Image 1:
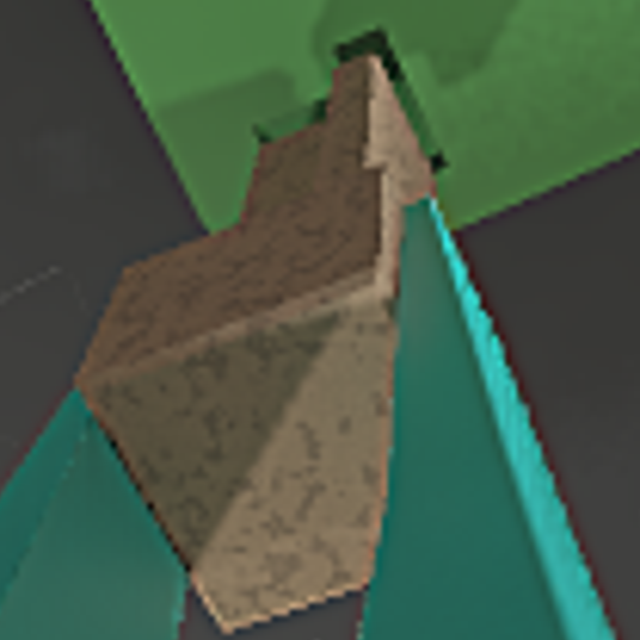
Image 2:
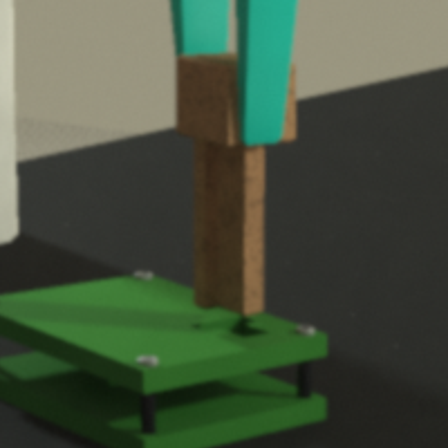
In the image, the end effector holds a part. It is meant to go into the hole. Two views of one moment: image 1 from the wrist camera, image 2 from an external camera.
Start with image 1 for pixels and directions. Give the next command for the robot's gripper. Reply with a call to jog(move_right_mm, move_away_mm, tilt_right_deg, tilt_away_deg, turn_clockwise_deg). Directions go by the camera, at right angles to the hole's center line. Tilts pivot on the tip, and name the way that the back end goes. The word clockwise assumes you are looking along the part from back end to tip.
jog(0.3, 0.5, 0, 0, 0)
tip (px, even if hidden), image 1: (338, 141)
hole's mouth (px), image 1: (342, 129)
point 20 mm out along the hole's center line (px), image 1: (336, 178)
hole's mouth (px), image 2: (236, 327)
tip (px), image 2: (235, 309)
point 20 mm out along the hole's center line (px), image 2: (236, 272)
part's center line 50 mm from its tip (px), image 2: (235, 168)
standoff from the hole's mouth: 7 mm
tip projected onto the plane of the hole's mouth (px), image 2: (235, 328)
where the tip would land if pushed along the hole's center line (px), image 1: (340, 126)
